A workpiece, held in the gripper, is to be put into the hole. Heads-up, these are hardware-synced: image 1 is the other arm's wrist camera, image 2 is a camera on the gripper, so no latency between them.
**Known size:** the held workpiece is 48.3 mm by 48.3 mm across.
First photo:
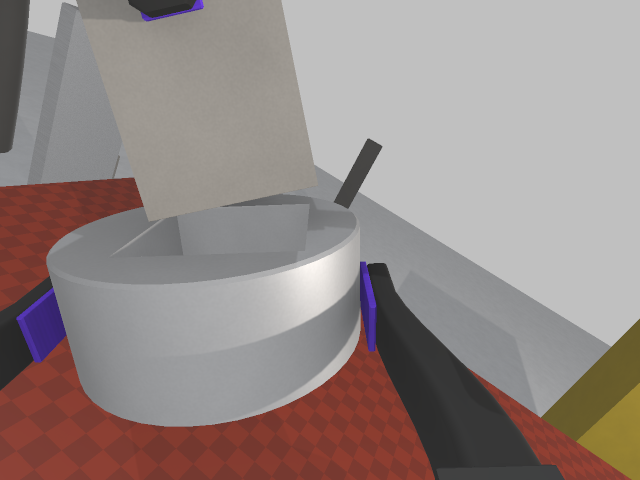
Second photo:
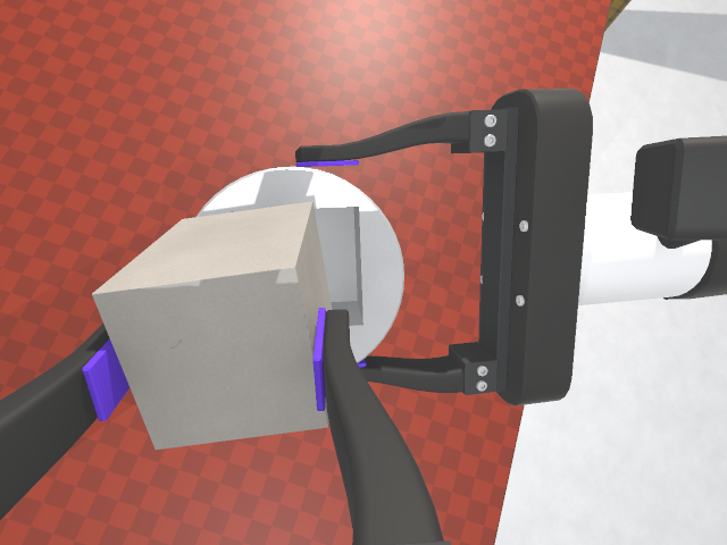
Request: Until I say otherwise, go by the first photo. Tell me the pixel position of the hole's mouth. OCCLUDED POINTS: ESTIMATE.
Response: (227, 225)
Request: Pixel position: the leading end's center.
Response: (242, 191)
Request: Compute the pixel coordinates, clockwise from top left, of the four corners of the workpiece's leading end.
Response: (148, 221), (188, 196), (307, 170), (318, 185)
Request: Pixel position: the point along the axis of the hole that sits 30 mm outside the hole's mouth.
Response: (215, 125)
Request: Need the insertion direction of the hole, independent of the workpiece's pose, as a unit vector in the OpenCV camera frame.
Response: [0.04, 0.95, 0.32]
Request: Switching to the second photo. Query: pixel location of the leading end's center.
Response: (261, 270)
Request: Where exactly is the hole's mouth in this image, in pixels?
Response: (299, 270)
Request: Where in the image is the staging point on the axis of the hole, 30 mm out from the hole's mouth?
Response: (295, 291)
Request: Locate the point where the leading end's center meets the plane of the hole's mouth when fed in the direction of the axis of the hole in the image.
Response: (264, 266)
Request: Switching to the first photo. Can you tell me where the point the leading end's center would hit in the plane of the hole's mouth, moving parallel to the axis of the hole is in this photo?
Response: (244, 213)
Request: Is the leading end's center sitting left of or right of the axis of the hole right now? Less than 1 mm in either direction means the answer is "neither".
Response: Right
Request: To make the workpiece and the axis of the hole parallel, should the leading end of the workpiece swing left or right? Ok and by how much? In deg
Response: Left, 8°
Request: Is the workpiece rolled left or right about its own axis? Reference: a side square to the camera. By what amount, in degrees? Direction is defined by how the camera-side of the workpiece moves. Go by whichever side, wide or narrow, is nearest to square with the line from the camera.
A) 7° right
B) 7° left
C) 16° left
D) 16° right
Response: B
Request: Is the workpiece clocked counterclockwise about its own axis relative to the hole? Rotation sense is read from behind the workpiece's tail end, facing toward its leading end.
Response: Yes
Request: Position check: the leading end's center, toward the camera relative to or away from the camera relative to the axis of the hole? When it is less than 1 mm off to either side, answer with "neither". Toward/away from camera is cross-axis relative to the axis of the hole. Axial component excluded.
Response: Away
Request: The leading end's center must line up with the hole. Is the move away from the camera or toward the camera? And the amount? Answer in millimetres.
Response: Toward, 13.0 mm
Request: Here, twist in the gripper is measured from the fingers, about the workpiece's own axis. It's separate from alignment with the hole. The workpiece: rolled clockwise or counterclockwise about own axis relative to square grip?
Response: Counterclockwise
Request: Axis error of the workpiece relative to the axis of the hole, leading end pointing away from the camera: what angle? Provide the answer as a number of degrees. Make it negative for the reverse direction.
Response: -5
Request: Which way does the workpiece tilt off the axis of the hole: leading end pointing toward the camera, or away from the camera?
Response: Toward
